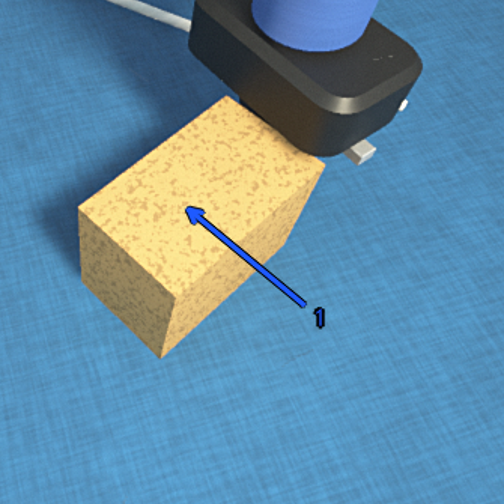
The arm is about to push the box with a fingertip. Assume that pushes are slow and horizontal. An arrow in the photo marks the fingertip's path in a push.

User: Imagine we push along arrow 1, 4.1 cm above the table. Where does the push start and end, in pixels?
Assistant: From [303, 304] to [188, 209]

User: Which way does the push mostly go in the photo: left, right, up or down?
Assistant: left

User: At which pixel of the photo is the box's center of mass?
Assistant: [192, 228]

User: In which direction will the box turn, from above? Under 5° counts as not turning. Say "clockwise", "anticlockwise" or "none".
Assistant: none
